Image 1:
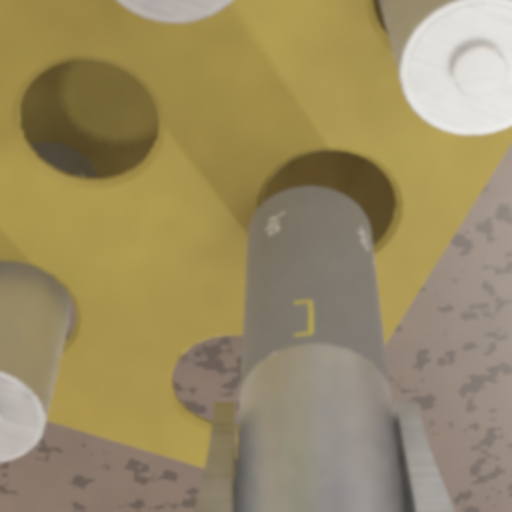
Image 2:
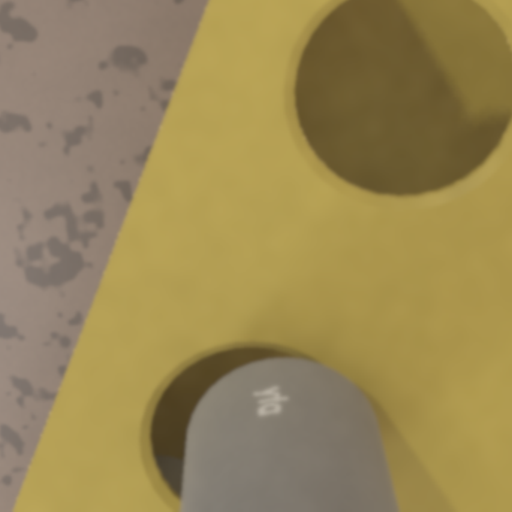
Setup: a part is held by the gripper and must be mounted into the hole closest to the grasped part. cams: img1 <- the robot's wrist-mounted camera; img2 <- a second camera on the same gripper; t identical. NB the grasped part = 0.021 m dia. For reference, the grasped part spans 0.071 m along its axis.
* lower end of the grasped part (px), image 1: (309, 236)
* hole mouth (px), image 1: (329, 209)
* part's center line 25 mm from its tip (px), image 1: (312, 335)
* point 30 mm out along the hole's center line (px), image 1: (342, 325)
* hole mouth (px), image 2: (251, 443)
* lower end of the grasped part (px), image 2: (283, 443)
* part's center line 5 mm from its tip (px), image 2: (285, 470)
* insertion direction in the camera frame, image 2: [0.01, -0.25, 0.97]
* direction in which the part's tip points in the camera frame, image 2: [-0.02, -0.24, 0.97]
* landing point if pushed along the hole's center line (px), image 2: (282, 422)
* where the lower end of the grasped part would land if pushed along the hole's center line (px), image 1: (308, 222)

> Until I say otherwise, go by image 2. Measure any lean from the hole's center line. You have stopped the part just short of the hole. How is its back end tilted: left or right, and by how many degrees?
Right, 2°

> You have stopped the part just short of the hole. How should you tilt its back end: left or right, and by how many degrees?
Left, 2°

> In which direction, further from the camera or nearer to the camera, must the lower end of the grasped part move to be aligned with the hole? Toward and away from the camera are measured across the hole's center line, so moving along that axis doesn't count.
further

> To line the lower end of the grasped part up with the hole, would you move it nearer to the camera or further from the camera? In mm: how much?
3 mm further

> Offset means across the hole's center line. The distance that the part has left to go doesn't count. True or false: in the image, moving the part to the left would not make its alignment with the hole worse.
True

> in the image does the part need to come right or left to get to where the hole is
left
